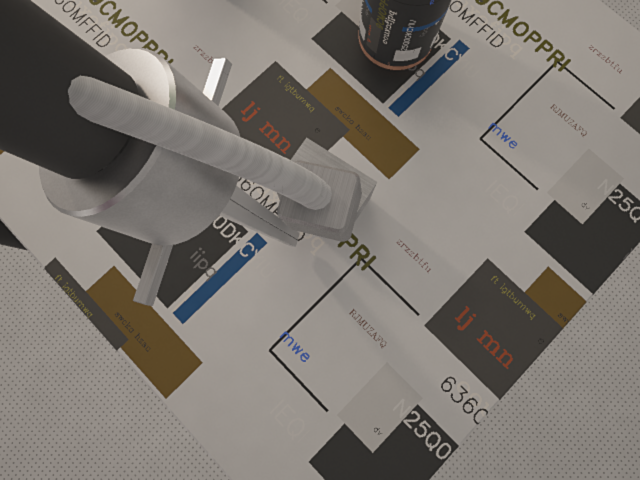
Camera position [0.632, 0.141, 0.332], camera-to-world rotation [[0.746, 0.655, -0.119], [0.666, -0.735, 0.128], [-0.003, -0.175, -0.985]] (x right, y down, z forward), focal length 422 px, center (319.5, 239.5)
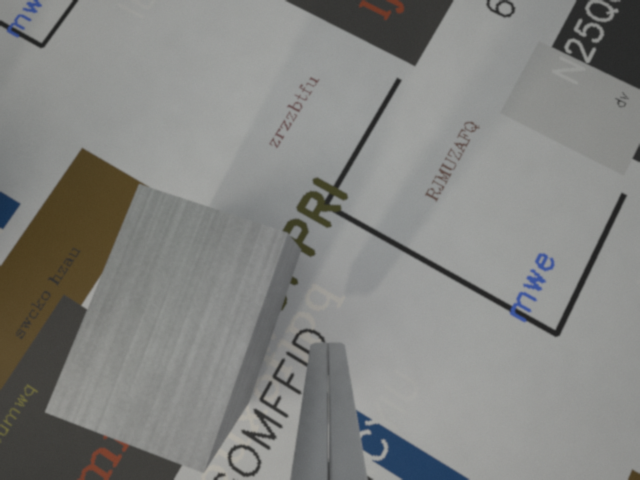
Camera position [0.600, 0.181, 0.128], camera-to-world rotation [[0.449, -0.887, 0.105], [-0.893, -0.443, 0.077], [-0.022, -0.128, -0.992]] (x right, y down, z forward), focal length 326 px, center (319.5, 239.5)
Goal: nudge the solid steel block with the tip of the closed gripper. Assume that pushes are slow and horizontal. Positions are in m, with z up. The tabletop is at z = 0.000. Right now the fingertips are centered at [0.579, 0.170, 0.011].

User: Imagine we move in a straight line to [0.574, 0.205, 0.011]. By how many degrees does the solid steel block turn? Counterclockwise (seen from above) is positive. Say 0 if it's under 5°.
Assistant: 0
